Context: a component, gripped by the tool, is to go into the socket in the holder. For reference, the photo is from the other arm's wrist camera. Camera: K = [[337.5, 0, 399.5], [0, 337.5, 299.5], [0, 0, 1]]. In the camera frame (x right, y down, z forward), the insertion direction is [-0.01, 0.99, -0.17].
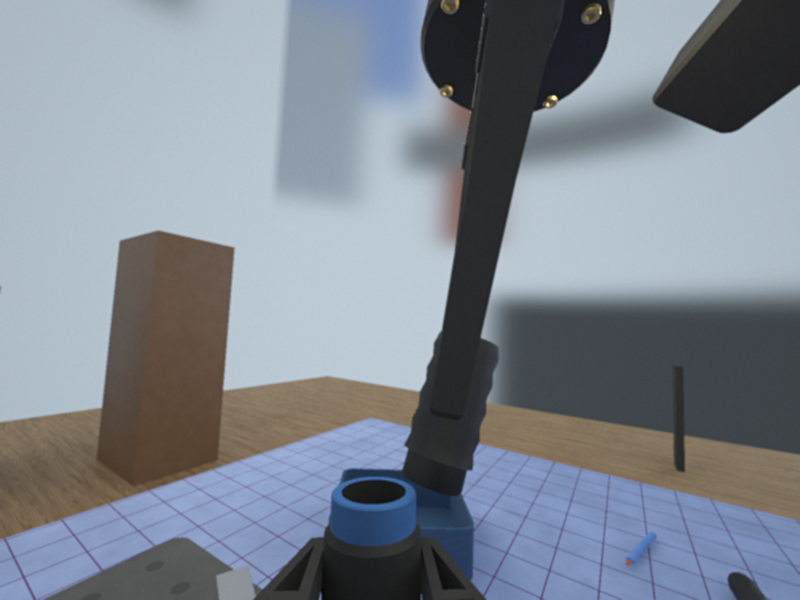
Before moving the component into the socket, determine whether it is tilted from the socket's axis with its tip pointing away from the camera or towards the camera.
Towards
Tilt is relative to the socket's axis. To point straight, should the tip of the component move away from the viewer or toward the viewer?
away
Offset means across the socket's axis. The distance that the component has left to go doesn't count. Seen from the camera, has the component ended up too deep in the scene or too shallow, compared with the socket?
Too shallow
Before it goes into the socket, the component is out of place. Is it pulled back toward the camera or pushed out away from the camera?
Pulled back
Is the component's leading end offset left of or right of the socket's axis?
Right
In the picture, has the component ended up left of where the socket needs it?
No
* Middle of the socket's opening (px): (373, 490)
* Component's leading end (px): (430, 483)
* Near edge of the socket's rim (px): (370, 504)
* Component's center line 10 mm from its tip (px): (440, 445)
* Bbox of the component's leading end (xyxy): [402, 471, 459, 496]
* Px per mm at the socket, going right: 3.6
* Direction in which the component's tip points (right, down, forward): [-0.30, 0.92, -0.26]
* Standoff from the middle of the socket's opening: 3 mm
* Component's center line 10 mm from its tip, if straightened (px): (430, 444)
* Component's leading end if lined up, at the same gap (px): (374, 480)
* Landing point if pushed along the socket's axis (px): (430, 493)
